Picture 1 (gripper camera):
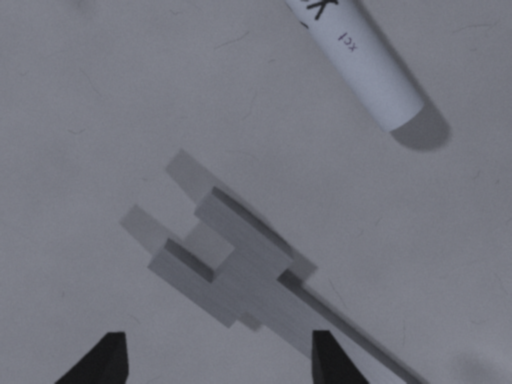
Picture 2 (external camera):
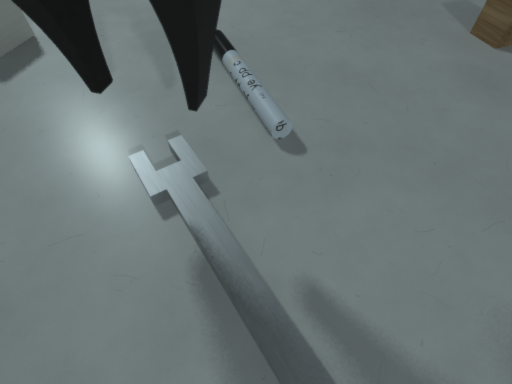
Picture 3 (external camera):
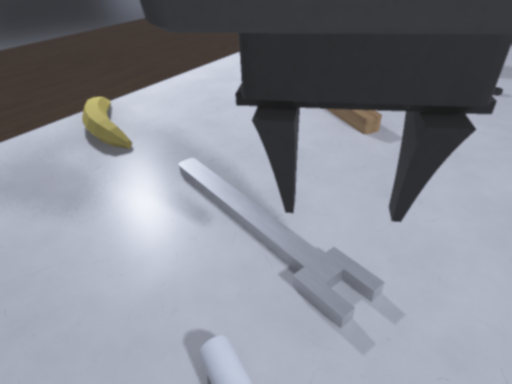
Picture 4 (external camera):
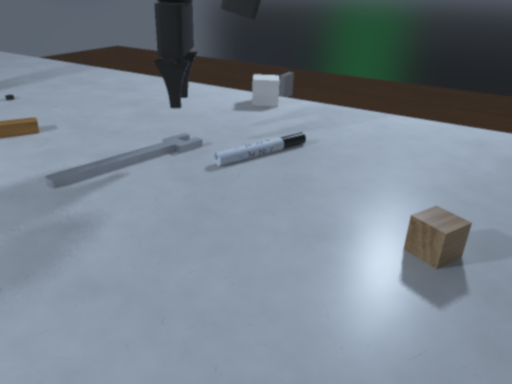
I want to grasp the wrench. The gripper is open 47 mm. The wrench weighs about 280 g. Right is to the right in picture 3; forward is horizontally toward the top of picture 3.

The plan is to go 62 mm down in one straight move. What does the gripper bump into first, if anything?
The wrench
